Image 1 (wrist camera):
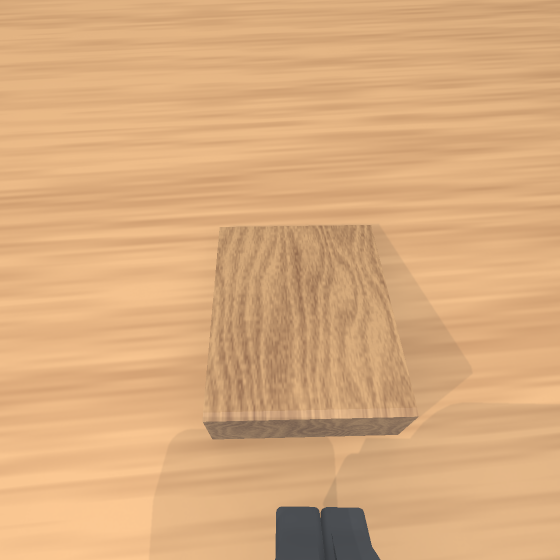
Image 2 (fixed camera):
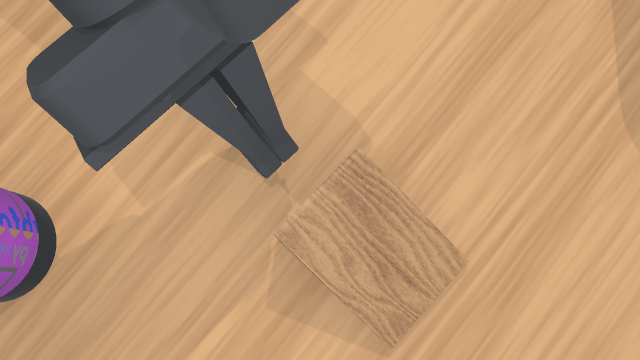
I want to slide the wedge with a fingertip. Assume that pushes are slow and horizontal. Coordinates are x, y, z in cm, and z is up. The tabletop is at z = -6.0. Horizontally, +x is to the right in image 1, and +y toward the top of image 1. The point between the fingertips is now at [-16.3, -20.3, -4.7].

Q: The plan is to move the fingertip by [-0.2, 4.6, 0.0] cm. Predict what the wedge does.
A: It slides along with almost no turn.

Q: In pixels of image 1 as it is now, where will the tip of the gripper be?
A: [304, 326]
